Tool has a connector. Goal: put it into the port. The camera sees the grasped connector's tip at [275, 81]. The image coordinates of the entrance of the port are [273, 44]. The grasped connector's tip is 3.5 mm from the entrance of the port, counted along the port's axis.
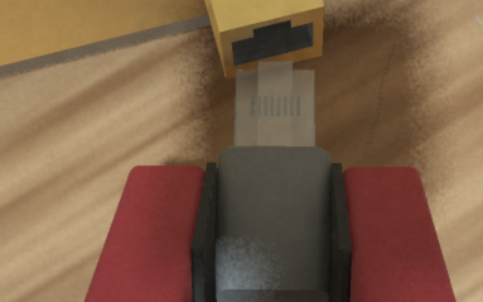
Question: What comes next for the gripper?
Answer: Swing the connector's back end 14.1° right and 9.4° farther from the camera, pivoting on its tip. Shift the connector 1.2 mm right and 4.8 mm closer to the camera. Then guide it straight in.

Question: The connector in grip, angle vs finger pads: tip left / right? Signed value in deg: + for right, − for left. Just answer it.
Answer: 0.0

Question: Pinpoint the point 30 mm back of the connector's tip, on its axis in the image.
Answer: [273, 262]

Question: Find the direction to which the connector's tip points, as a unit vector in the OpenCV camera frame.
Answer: [0.02, -0.91, 0.41]

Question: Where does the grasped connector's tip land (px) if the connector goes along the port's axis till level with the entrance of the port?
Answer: [269, 61]

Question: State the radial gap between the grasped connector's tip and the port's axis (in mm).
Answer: 5.0 mm
